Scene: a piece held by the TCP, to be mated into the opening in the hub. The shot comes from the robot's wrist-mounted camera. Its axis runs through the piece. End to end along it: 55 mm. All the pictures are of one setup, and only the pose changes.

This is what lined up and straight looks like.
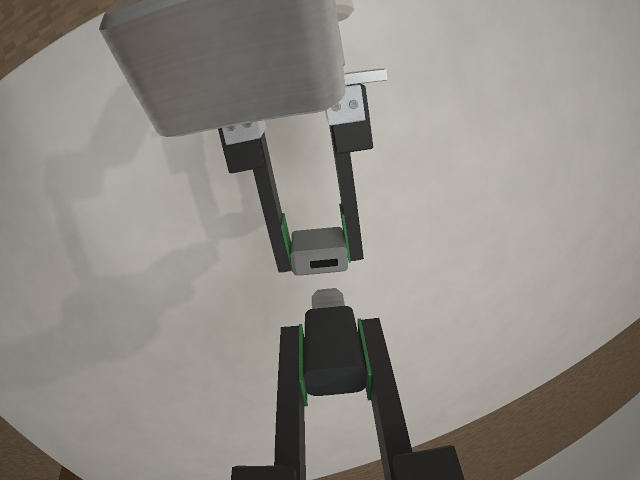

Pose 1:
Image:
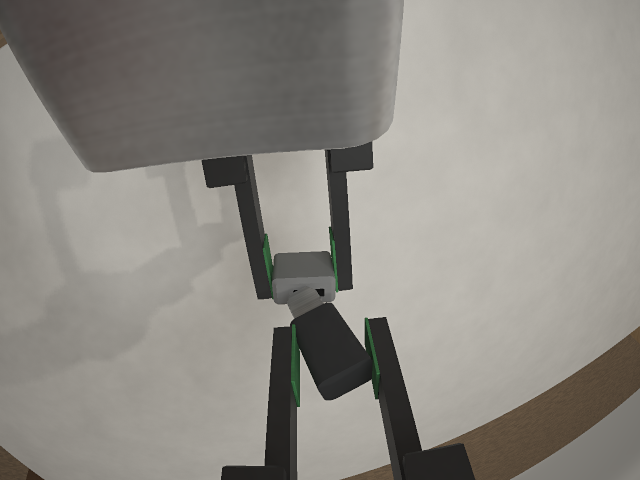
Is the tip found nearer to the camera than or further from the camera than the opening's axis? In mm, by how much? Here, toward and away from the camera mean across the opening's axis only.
nearer, 2.3 mm
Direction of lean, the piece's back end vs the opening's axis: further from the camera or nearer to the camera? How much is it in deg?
further, 4°
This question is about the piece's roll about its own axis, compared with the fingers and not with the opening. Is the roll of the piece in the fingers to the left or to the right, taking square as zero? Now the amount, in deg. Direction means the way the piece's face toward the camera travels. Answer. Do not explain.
left, 12°
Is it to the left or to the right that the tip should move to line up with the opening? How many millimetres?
right, 4.9 mm

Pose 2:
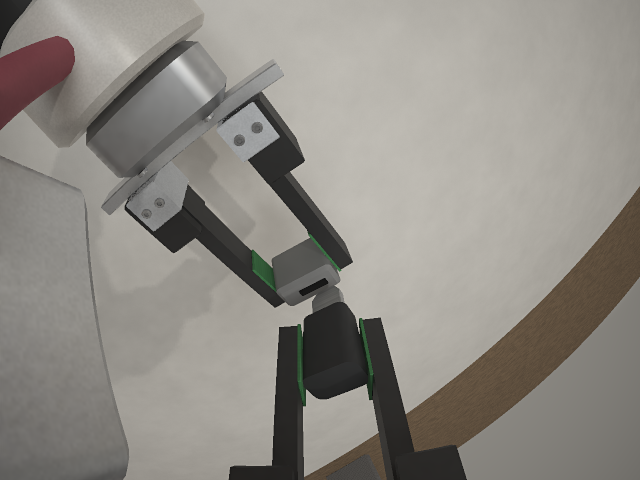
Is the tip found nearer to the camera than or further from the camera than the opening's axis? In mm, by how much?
nearer, 0.5 mm
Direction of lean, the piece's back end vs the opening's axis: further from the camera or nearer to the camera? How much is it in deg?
nearer, 11°
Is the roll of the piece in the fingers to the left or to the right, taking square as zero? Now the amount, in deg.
left, 25°
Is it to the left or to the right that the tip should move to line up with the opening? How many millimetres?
left, 5.6 mm

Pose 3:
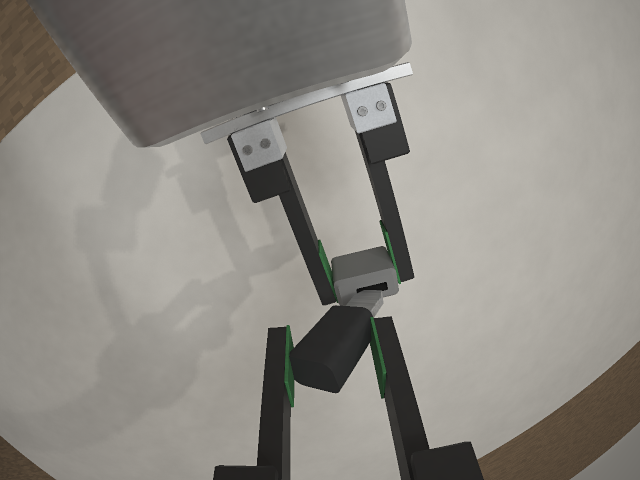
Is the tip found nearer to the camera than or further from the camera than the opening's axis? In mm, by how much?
0.0 mm
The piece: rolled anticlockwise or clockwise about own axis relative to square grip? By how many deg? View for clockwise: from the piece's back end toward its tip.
anticlockwise, 16°
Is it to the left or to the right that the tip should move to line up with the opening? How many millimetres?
left, 0.1 mm

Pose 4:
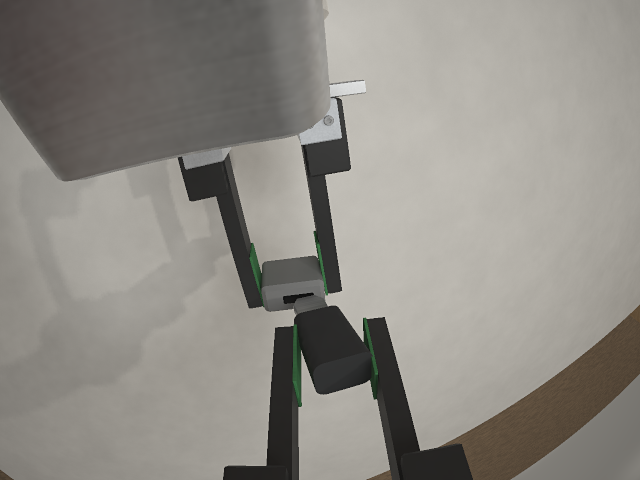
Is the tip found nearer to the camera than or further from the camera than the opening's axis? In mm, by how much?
further, 0.5 mm
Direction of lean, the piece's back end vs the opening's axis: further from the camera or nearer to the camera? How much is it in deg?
nearer, 4°
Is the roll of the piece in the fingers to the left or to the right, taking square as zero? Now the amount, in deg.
0°
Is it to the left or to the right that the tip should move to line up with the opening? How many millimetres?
left, 3.5 mm

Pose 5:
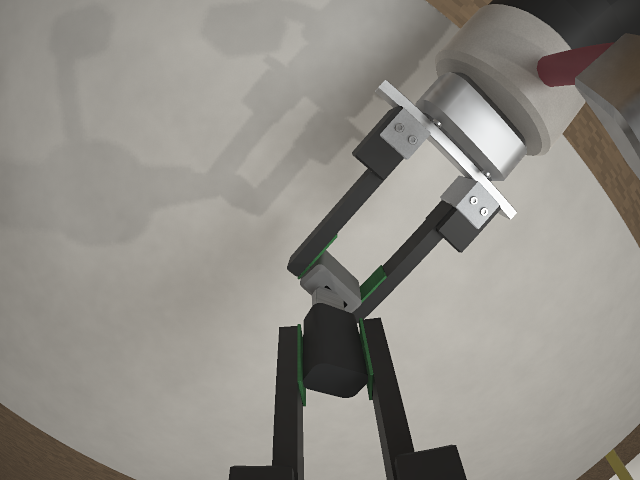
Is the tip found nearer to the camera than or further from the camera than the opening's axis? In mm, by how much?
nearer, 4.2 mm
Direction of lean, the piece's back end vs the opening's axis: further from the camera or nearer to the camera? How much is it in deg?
further, 12°
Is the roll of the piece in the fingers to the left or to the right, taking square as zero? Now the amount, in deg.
right, 32°
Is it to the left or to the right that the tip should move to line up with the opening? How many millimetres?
right, 3.6 mm

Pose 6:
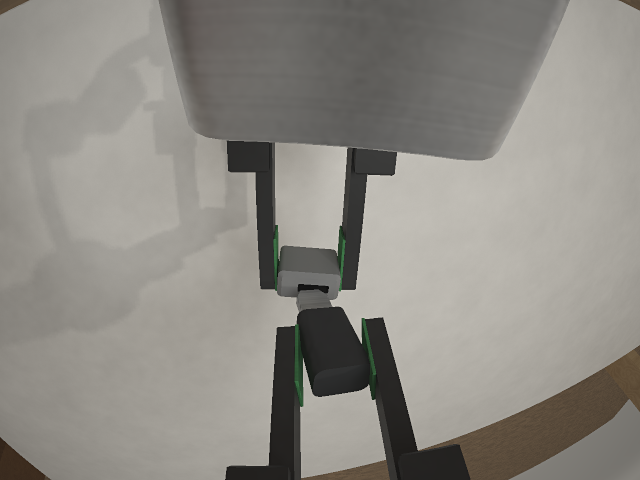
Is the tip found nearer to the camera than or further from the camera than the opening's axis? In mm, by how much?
nearer, 0.3 mm
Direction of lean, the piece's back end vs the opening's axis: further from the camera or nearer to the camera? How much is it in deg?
further, 1°
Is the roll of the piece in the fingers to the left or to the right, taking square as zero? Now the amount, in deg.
right, 11°
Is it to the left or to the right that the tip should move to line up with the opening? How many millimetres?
right, 2.0 mm

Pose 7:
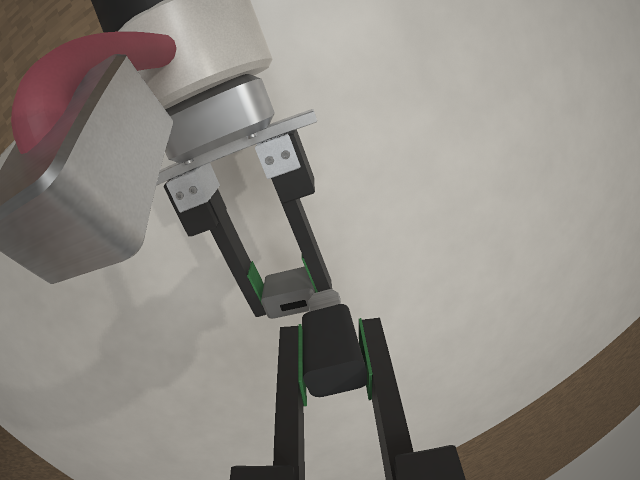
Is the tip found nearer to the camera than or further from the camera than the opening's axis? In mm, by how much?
nearer, 22.3 mm
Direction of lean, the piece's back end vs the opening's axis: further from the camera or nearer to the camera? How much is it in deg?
nearer, 1°
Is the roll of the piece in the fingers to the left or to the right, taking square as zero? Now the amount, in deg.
left, 10°
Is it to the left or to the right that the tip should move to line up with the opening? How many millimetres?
left, 15.6 mm
